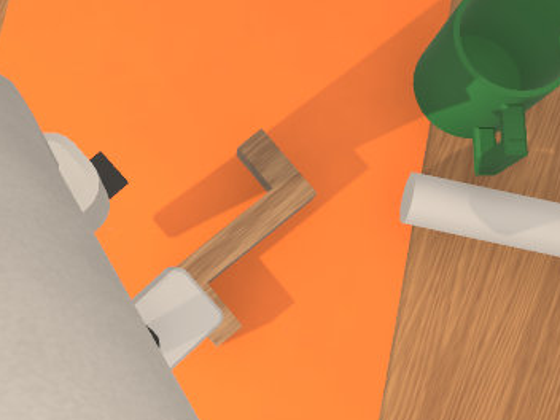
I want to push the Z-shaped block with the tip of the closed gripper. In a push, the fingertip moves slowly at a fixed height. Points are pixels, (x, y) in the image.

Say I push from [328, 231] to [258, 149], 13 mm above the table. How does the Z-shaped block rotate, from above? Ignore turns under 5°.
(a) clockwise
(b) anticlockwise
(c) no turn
b
